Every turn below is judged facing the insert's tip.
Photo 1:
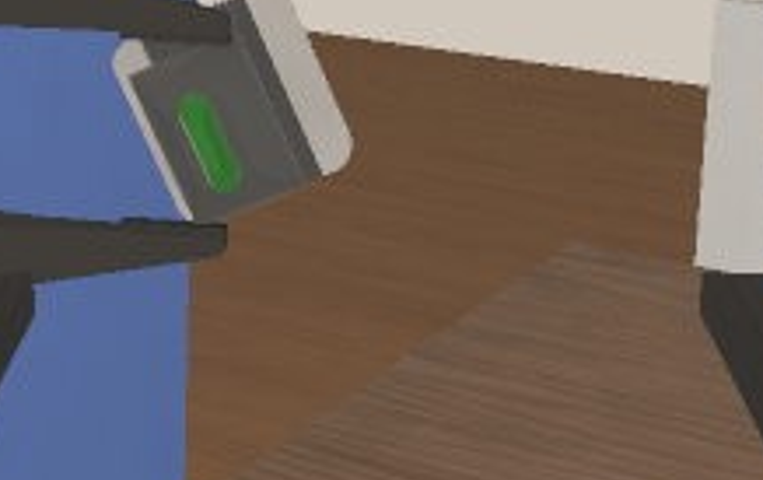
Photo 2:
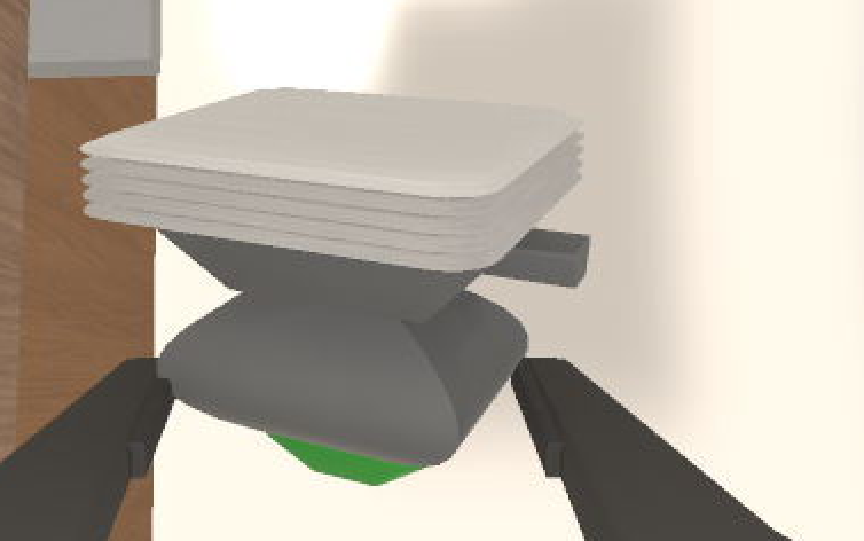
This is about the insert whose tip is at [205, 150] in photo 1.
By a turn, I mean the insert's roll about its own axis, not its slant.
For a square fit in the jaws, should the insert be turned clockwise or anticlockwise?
Clockwise

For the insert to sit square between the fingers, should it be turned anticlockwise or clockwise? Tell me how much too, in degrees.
25° clockwise

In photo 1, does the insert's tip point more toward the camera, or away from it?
Toward
